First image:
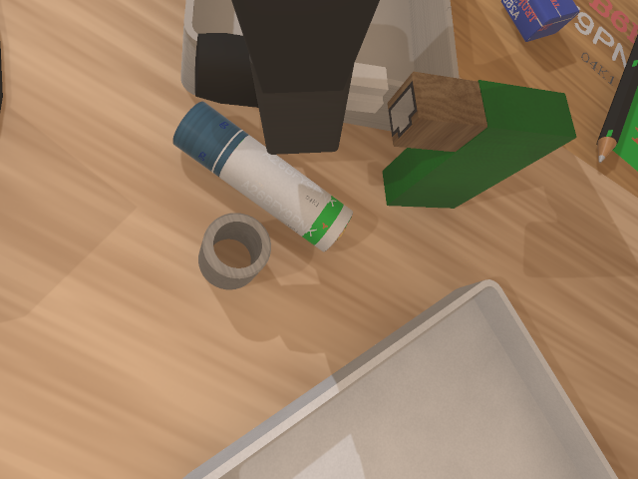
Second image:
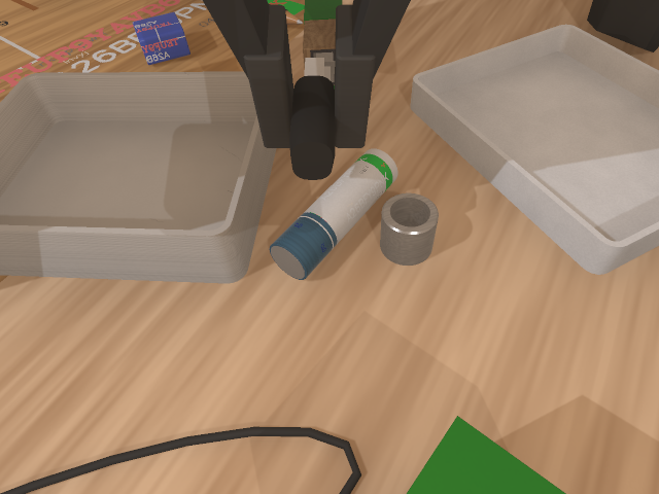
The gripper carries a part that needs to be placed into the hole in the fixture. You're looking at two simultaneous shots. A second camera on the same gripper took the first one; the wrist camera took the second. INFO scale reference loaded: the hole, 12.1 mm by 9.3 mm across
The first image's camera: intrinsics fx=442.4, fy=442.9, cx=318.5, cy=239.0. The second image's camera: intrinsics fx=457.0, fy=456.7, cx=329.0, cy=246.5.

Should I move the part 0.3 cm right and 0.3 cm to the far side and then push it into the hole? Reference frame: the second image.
Not yet. Twist the part 3° counterclockwise, as seen from its rear end. Then make that move, and push it straight in.
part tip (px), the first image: (378,90)
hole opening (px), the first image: (401,110)
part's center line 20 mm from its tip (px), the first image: (308,81)
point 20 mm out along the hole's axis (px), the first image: (336,102)
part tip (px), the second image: (315,72)
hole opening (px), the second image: (324,67)
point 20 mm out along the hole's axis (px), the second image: (323,98)
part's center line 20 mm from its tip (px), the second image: (314,105)
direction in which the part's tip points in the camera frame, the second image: [0.00, -0.78, 0.63]
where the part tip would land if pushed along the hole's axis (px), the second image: (315,59)
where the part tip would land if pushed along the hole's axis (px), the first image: (406,94)
